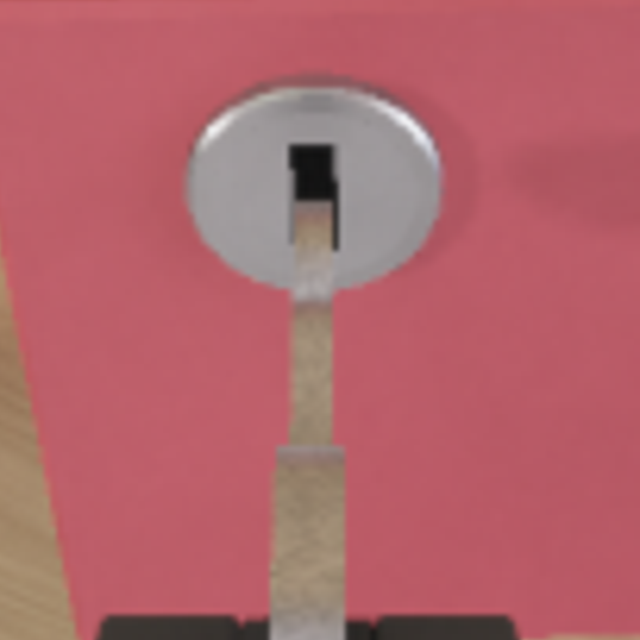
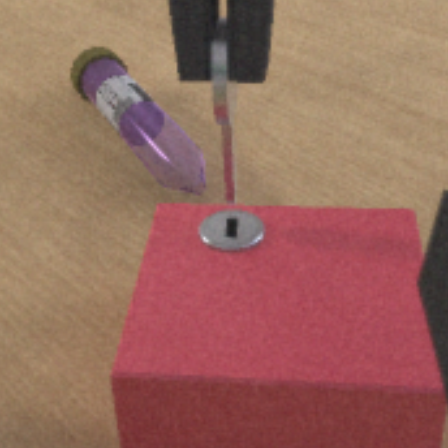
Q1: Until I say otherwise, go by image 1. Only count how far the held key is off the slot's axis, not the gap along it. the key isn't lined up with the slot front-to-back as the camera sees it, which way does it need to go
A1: back, away from the camera
